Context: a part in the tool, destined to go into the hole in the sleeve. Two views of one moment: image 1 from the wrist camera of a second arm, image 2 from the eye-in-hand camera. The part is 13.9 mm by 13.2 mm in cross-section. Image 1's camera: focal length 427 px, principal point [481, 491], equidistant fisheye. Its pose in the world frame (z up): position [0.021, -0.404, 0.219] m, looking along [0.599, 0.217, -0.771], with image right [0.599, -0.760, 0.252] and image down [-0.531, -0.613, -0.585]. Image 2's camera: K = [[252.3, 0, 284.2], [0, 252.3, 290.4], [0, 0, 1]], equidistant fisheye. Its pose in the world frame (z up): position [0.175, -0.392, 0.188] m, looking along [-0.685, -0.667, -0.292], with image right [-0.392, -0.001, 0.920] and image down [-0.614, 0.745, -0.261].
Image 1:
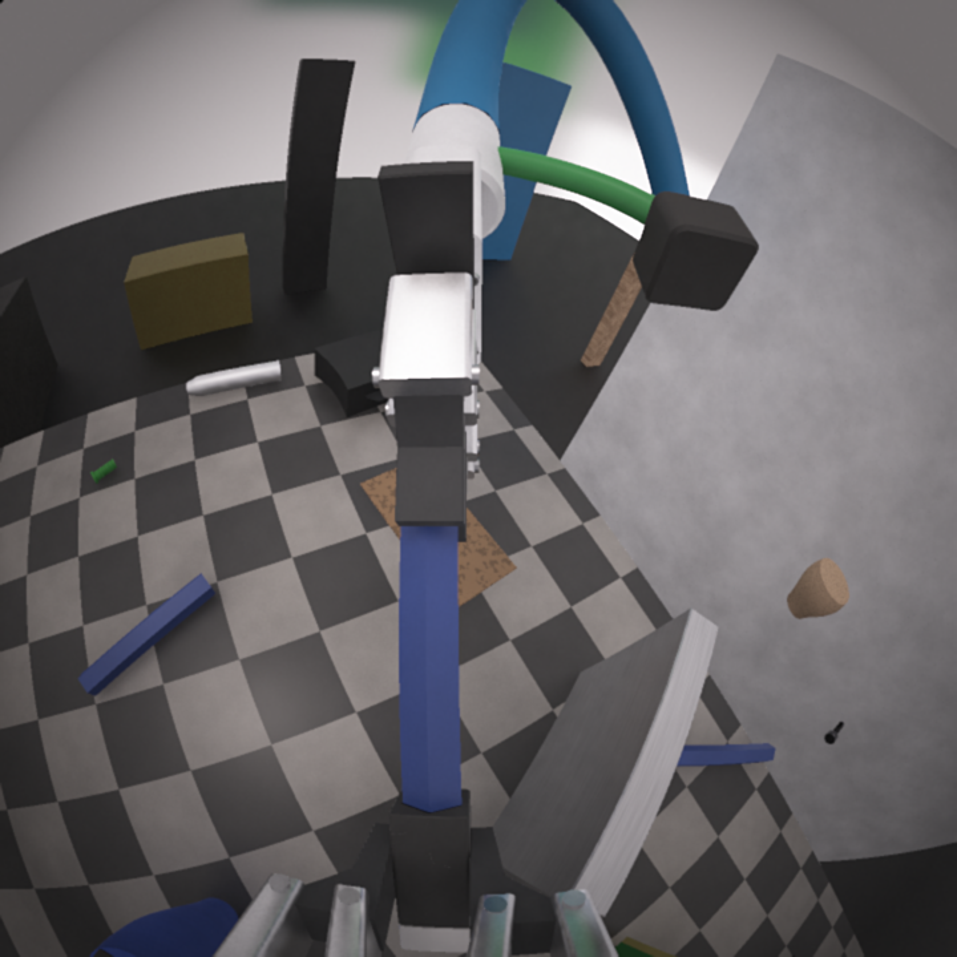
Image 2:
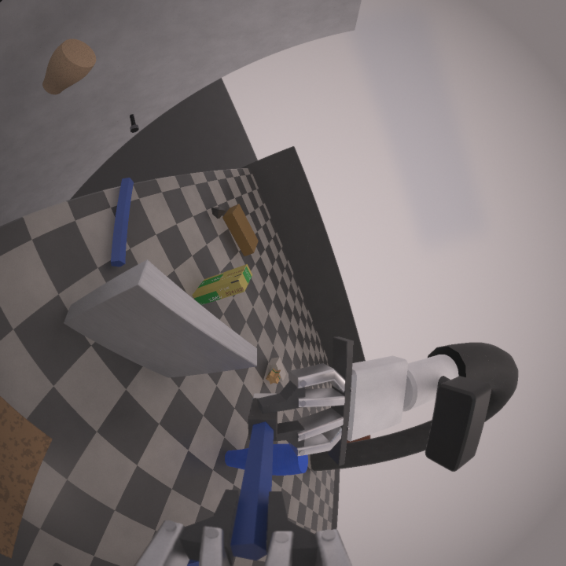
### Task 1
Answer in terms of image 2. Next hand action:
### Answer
It's lined up and straight, so guide it straight in.
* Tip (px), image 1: [433, 800]
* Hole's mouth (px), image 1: [432, 801]
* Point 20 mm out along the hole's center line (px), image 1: [429, 726]
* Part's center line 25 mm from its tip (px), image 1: [430, 706]
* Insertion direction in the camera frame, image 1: [0.02, 0.95, -0.31]
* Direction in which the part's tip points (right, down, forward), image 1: [0.02, 0.95, -0.31]
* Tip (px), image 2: [262, 430]
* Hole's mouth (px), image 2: [262, 430]
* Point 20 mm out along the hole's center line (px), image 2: [260, 447]
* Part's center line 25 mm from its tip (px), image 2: [259, 451]
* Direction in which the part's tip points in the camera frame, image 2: [-0.02, 0.01, 1.00]
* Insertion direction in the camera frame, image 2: [-0.02, 0.01, 1.00]
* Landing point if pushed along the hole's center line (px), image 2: [262, 430]
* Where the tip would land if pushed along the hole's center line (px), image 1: [433, 801]
